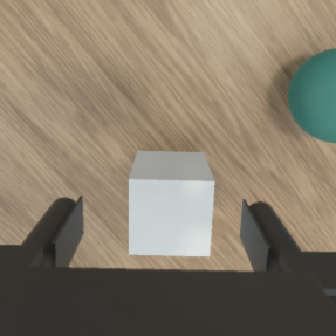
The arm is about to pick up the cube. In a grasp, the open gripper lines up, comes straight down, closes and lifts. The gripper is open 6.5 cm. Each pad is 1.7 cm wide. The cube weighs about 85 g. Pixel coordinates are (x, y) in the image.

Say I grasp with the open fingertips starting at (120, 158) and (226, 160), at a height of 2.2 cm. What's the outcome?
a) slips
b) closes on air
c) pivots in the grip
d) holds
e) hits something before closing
d
